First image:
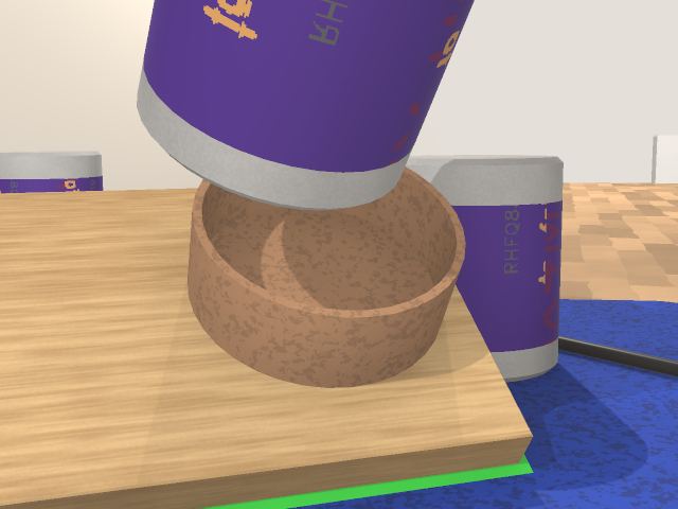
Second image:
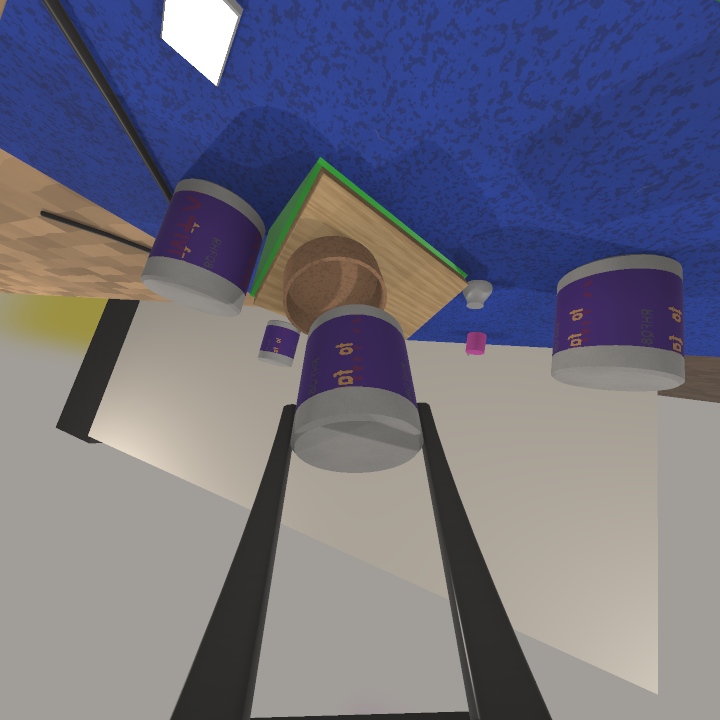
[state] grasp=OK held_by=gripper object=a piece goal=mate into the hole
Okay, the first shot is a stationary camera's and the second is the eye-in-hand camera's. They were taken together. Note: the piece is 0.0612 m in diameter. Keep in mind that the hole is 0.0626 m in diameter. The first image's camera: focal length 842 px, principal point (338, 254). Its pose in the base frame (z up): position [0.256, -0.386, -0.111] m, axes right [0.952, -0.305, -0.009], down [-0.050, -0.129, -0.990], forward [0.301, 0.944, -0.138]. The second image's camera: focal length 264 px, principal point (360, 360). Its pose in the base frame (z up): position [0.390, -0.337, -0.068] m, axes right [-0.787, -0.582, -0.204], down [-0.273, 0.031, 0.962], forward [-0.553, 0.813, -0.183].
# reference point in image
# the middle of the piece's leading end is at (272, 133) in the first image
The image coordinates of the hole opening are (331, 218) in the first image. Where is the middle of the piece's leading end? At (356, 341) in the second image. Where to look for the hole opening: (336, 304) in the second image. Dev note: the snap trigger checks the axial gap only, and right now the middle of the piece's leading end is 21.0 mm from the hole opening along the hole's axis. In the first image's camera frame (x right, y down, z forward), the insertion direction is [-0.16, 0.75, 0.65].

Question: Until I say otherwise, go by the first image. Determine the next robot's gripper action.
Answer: Tilt the piece's tail end 8° left and 5° closer to the camera, pivoting on its leading end. Shift the piece 0.0170 m right. Then push it straight in.
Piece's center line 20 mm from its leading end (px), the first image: (296, 54)
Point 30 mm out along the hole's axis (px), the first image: (353, 113)
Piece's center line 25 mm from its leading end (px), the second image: (356, 371)
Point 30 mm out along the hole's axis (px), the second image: (341, 338)
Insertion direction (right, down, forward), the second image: [-0.16, -0.78, 0.61]
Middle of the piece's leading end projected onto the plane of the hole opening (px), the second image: (351, 319)
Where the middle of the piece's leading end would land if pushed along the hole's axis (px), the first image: (262, 206)

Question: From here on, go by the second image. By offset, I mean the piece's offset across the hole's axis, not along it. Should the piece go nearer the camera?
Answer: Yes

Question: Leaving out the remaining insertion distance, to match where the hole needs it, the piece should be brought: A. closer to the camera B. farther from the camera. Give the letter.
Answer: A
